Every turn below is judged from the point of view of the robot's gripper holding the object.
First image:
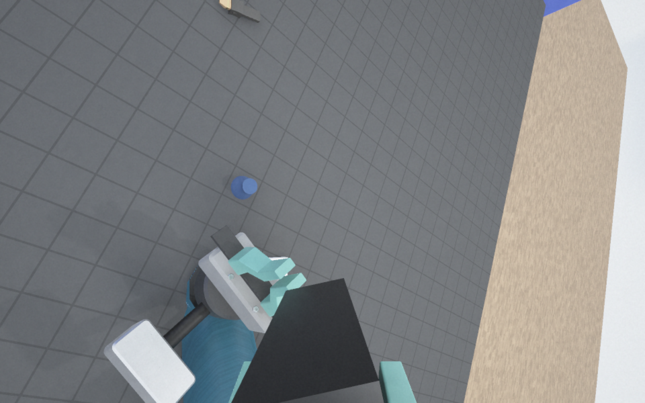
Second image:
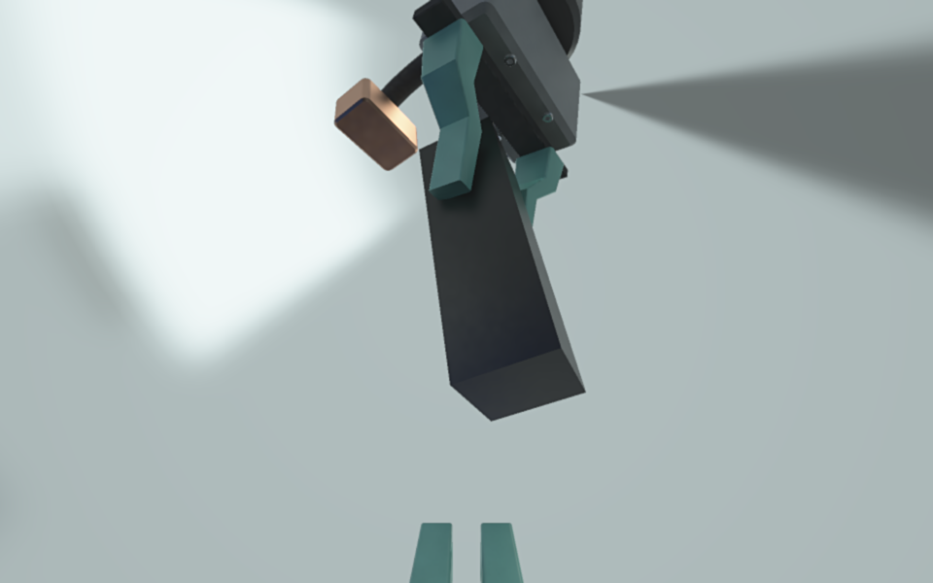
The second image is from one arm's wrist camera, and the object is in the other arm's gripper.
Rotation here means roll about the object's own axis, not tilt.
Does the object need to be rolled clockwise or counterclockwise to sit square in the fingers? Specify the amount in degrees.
clockwise, 12 degrees
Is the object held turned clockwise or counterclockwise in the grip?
counterclockwise
